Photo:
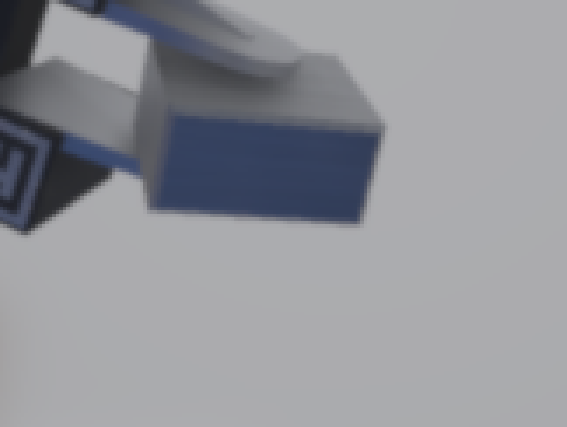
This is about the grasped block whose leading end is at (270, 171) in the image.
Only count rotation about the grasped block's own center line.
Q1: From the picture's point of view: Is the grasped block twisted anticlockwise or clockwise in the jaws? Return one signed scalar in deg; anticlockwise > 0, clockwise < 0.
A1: 7
